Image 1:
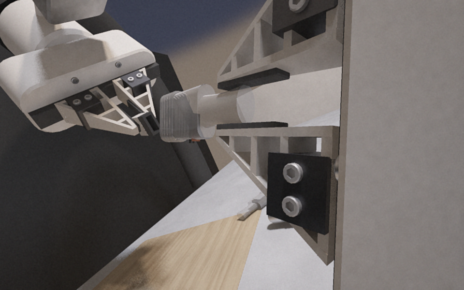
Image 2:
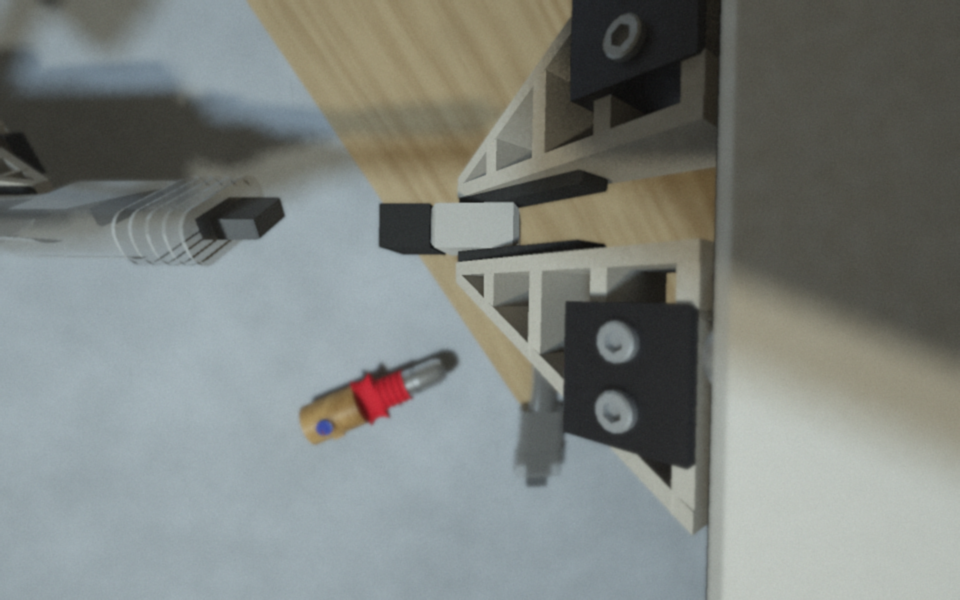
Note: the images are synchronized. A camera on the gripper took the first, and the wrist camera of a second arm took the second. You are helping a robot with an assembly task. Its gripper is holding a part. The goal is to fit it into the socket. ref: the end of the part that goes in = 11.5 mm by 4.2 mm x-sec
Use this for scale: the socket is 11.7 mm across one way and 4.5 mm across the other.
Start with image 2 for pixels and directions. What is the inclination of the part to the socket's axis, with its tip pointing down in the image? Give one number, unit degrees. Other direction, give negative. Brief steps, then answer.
Tip at (270, 217)
50 mm back along its center line: (41, 217)
If it were straight, that would be at (47, 217)
The difference has a component of 0.5 px up in the image
At about 4.92 px/mm, that's 0.5 / 4.92 = 0.1 mm
Its tail end leans asin(0.1 / 50) = 0° that way
Answer: 0
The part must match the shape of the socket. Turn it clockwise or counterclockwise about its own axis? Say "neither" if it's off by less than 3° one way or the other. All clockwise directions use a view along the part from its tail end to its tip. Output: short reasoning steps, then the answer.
Across its tip, its midline runs from (267, 208) to (273, 227)
Matched to the socket, that would run from (270, 207) to (270, 227)
So it's rolled about 33° clockwise
Answer: Counterclockwise
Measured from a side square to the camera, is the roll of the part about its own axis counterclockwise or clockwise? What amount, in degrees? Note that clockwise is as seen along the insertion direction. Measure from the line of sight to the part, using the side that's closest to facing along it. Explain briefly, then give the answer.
Across its tip, its midline runs from (267, 208) to (273, 227)
Square to the camera, that would run from (269, 207) to (271, 228)
So it's rolled about 23° clockwise
Answer: Clockwise, 23°
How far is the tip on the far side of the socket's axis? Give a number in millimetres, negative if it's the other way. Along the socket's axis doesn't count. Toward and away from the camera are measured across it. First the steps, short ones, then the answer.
Image 2: tip at (270, 217), socket at (391, 231)
Image 1: tip at (163, 119), socket at (152, 123)
Let g be the gap along the axis, d the offset away from image 2's camera, and s the offset downward in image 2
s ≈ -2.6 mm
In image 2 it looks 23.5 mm out along the axis: 0.95 g - 0.31 d = 23.5
In image 1 it looks -1.6 mm across the axis (down is positive): 0.97 d - 0.24 s = -1.6
Solving: g = 24.0 mm, d = -2.3 mm
Answer: -2.3
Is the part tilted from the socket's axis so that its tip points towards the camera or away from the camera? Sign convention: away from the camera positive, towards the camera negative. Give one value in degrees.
1
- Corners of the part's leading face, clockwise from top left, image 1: (159, 110), (166, 111), (166, 128), (159, 128)
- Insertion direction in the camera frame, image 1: [-0.67, -0.03, 0.74]
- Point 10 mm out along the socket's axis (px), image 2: (343, 231)
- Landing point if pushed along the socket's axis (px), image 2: (387, 217)
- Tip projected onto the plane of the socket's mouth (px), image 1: (147, 121)
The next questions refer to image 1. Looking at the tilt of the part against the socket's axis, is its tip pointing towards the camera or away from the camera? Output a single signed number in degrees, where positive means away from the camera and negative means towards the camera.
0
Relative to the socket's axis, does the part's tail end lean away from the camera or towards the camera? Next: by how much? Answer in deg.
0°
